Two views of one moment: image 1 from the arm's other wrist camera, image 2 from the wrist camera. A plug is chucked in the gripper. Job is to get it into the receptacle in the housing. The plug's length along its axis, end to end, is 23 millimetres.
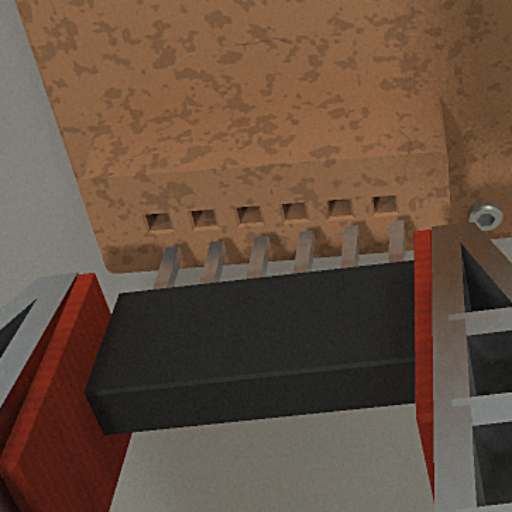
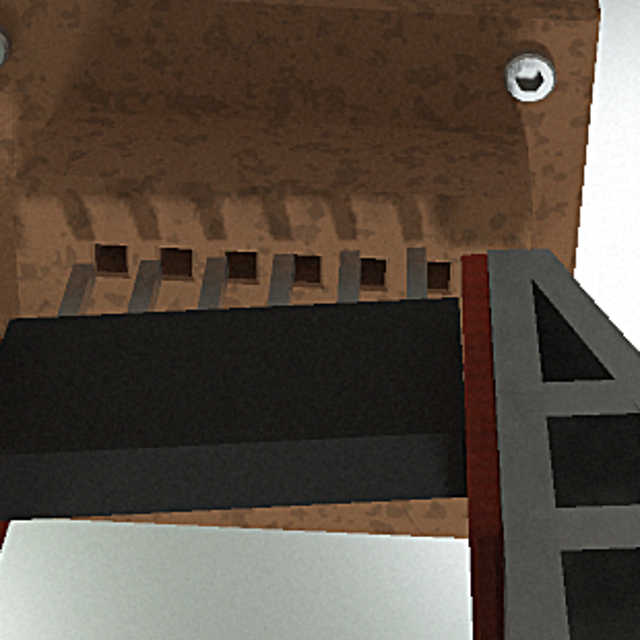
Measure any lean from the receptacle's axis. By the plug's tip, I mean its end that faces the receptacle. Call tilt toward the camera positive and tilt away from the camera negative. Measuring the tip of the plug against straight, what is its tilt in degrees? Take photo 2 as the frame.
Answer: +4°

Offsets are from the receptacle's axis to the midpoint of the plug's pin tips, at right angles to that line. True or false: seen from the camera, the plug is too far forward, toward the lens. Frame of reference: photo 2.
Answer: True

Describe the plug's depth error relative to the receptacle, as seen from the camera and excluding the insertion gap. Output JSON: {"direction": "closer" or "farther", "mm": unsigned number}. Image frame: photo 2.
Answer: {"direction": "closer", "mm": 1.4}

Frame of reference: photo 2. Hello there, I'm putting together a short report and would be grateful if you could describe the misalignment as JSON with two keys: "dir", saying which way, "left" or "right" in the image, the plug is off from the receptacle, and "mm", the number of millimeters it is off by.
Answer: {"dir": "left", "mm": 1.7}

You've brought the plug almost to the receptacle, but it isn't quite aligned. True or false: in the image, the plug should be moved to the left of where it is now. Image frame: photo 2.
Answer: False

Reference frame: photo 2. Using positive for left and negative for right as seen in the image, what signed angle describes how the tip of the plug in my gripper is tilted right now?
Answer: 4°

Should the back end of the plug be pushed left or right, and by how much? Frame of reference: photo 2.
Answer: Left, 4°

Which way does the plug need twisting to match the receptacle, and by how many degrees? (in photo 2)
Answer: Clockwise, 5°

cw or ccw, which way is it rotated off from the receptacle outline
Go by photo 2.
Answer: ccw

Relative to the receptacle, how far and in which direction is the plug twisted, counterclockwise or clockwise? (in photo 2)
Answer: It's twisted 5° counterclockwise.
